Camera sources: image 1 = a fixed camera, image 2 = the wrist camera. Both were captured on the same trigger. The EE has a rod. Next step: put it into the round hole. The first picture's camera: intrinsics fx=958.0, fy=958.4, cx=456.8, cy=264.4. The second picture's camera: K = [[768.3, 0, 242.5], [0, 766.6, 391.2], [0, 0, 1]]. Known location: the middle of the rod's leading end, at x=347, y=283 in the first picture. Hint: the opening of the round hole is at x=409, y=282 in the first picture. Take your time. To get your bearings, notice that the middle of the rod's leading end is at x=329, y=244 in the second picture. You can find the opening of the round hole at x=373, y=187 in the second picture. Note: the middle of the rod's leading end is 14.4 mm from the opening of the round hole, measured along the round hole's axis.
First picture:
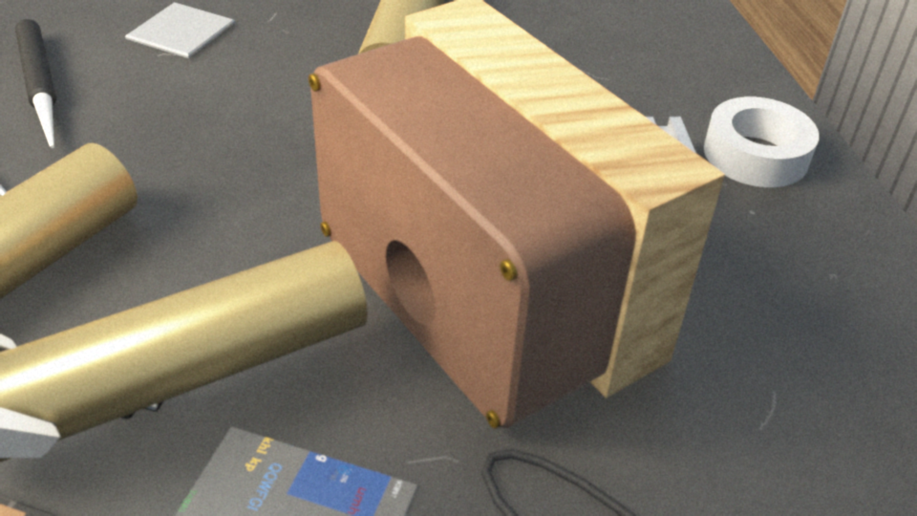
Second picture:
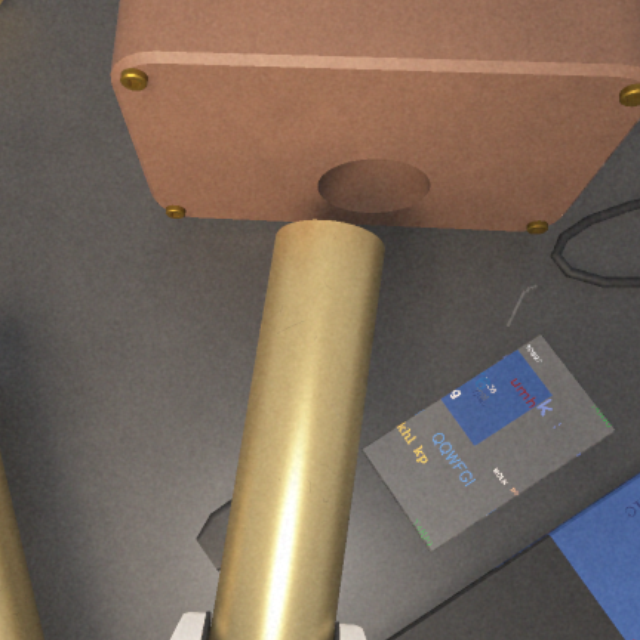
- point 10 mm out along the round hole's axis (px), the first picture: x=378, y=296
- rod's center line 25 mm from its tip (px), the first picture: x=262, y=314
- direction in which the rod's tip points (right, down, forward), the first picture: [0.87, -0.32, 0.38]
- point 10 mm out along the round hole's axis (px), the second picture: x=371, y=228
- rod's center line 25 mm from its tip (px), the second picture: x=314, y=349
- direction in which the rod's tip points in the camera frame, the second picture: [0.16, -0.96, 0.21]
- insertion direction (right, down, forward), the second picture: [0.07, -0.97, 0.22]
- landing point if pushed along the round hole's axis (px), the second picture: x=332, y=186
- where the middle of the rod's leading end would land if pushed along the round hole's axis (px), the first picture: x=392, y=264

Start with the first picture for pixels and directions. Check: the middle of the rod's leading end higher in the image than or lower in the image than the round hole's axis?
higher

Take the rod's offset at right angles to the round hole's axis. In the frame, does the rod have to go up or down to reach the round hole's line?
It has to go down in the frame.

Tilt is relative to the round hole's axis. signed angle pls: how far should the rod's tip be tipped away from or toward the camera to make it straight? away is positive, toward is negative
+3°

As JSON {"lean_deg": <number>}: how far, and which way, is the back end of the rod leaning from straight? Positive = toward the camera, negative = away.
{"lean_deg": -3}

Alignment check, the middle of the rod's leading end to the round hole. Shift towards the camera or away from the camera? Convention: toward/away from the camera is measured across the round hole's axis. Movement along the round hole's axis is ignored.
towards

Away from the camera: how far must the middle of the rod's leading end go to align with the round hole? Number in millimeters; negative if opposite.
-6.3

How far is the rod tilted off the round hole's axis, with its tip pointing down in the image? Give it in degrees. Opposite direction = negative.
4

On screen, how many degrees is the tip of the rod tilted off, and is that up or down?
4°, down

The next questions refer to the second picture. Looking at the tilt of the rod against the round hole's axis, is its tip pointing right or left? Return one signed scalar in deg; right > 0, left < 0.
5
